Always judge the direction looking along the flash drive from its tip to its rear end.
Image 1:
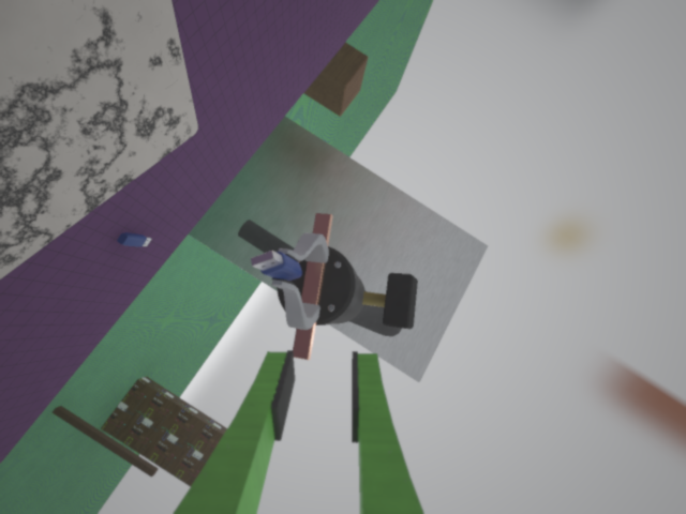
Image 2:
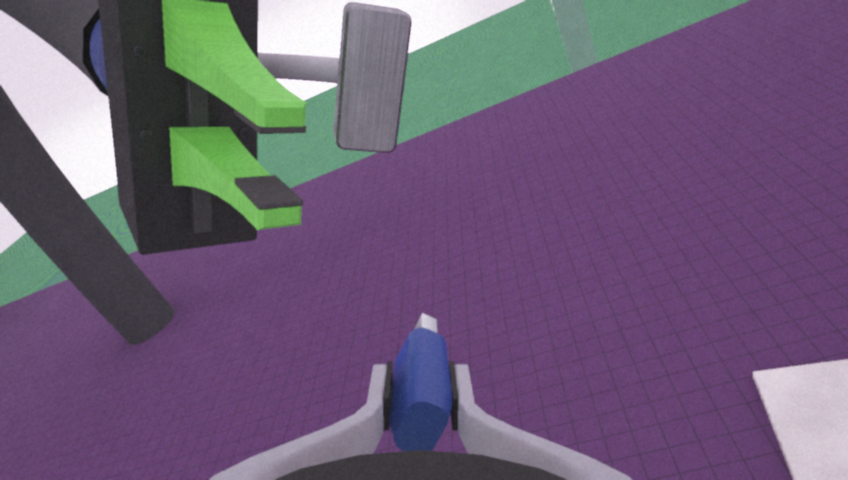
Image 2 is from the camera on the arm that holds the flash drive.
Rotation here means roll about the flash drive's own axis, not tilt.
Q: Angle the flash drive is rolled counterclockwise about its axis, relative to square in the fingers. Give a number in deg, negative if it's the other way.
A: 25.9

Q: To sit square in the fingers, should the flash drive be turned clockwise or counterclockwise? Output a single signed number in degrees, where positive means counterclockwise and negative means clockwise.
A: -25.9

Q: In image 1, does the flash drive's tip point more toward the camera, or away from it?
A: toward
